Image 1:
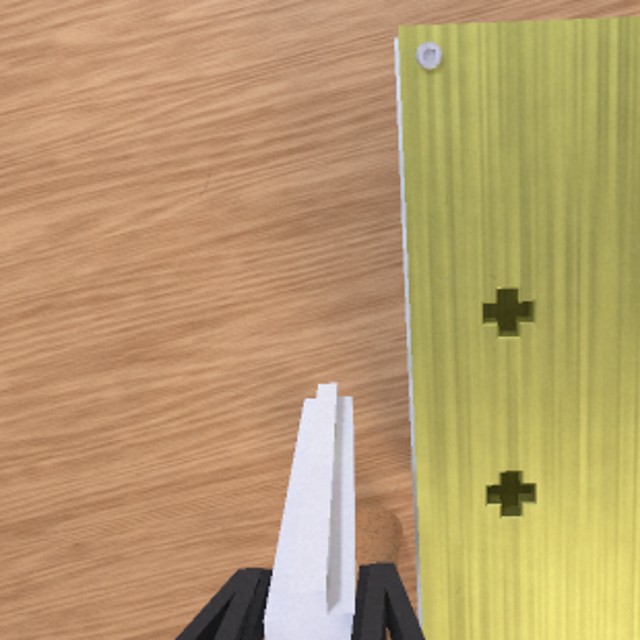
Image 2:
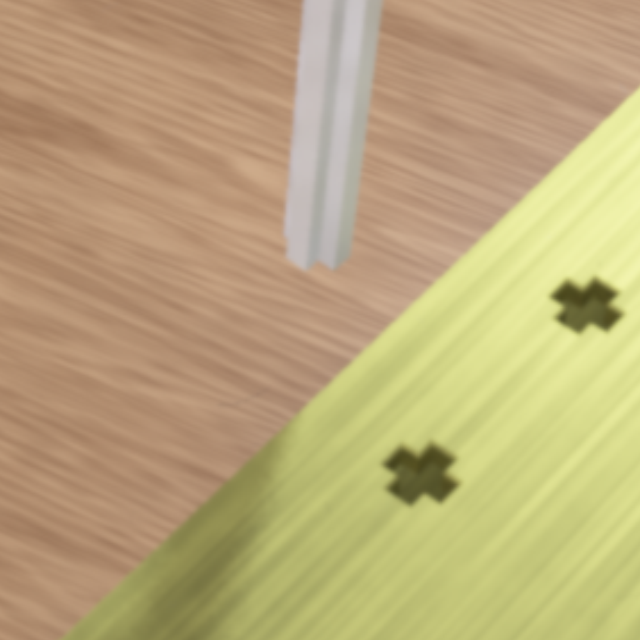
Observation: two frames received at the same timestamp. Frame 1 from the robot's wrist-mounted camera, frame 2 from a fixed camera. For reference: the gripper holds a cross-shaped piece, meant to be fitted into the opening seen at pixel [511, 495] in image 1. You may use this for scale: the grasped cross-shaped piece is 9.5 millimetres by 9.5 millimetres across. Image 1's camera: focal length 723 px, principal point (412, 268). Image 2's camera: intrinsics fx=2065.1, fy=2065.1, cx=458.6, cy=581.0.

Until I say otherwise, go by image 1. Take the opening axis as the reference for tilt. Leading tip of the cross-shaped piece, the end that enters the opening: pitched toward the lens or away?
Away
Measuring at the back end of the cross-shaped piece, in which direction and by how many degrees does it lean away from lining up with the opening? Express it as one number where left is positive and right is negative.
-5°
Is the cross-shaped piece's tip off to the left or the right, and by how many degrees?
The left, 5°
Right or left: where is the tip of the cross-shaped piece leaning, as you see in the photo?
left
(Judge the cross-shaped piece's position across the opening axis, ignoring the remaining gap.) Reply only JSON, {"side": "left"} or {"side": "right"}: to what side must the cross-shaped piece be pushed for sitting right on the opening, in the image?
{"side": "right"}
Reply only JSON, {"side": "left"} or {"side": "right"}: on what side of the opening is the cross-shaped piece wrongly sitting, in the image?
{"side": "left"}
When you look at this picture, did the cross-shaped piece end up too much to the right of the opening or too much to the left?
left
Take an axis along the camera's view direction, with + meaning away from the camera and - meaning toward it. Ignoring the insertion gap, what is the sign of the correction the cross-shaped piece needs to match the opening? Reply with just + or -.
+
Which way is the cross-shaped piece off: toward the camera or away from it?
Toward the camera, 21.4 mm.
